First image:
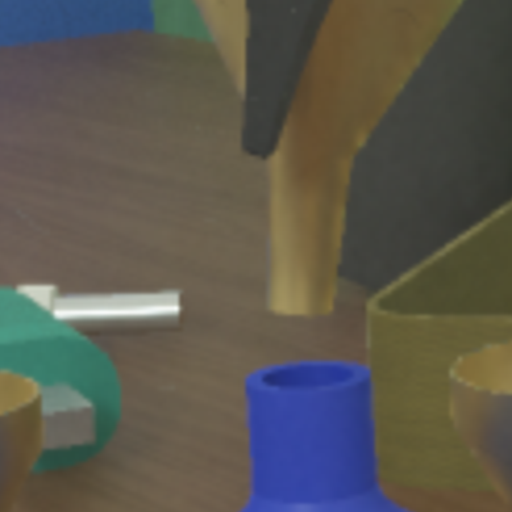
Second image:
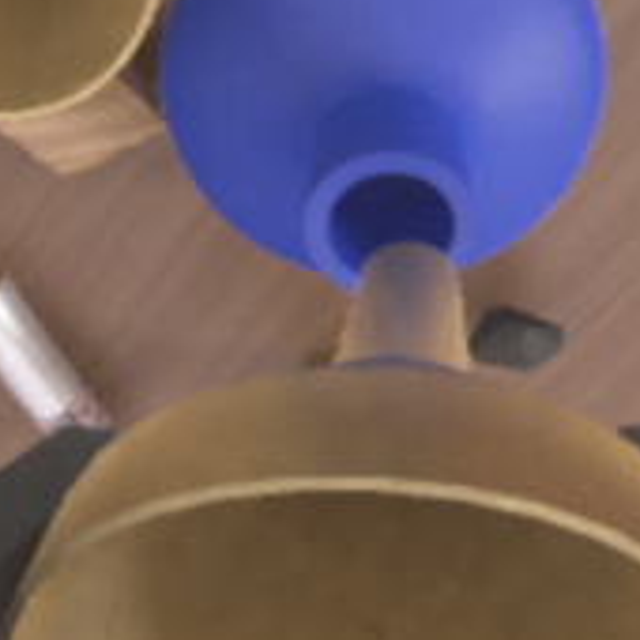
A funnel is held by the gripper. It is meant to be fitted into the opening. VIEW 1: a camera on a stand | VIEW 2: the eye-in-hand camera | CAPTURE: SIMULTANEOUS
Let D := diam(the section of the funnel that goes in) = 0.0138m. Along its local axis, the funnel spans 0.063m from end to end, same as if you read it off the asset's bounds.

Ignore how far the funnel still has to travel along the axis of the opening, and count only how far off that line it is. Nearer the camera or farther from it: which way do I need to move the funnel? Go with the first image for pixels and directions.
Farther from it.
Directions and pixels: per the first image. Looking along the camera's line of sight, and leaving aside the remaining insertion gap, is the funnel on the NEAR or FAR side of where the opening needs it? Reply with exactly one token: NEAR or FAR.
NEAR
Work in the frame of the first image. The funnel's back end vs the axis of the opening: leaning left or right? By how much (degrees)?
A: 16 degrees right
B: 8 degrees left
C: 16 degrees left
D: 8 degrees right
D
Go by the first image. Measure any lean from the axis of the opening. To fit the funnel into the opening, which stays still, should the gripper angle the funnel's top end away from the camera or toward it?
Angle the top end 2 degrees toward the camera.
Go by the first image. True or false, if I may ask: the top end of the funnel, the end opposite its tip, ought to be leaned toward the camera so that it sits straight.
True
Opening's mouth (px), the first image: (308, 376)
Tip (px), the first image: (298, 309)
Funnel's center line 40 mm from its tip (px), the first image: (317, 69)
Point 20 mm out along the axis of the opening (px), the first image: (300, 259)
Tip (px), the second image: (408, 286)
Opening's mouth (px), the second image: (391, 228)
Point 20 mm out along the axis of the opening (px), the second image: (397, 327)
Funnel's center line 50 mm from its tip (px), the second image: (382, 609)
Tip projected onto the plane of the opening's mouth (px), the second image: (404, 230)
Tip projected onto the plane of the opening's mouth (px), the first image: (303, 378)
